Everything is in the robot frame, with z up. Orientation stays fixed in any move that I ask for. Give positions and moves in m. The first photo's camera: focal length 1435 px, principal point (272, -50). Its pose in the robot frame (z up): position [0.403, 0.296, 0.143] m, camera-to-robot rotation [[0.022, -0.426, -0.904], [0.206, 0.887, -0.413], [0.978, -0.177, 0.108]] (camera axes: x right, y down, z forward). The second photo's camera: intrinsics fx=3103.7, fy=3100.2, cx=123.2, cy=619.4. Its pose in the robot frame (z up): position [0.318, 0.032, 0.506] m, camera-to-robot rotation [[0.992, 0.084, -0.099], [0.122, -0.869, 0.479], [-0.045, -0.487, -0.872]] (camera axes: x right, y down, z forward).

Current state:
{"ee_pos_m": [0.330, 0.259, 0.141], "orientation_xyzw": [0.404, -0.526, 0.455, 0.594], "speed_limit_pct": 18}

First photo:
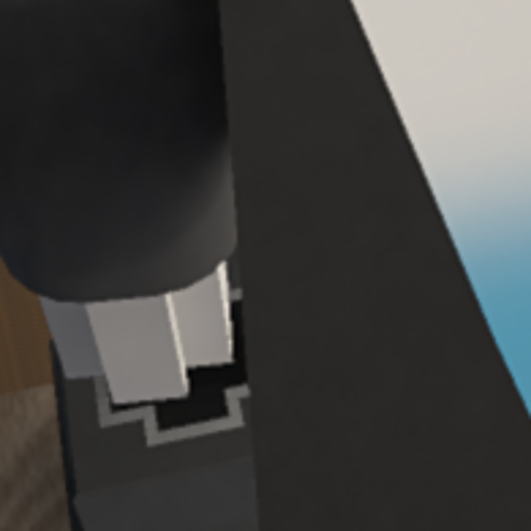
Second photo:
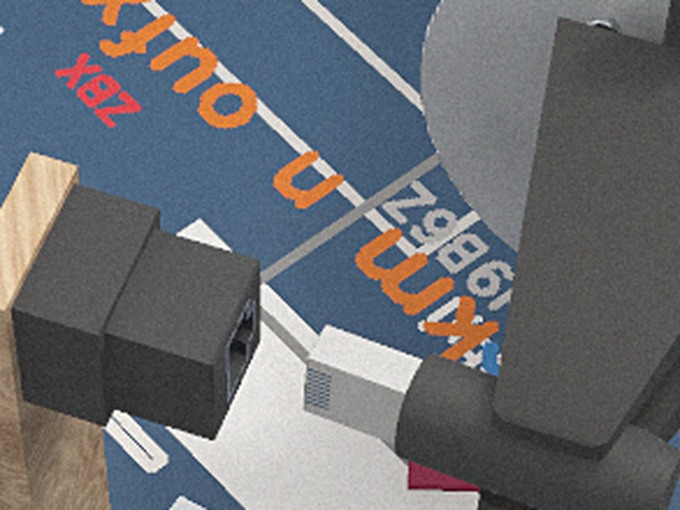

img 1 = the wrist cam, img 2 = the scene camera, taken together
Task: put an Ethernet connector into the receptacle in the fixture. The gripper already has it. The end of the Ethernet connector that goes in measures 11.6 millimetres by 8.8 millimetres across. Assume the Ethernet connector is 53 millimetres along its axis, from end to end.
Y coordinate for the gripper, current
0.259 m
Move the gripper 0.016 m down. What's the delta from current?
[0.000, 0.000, -0.016]
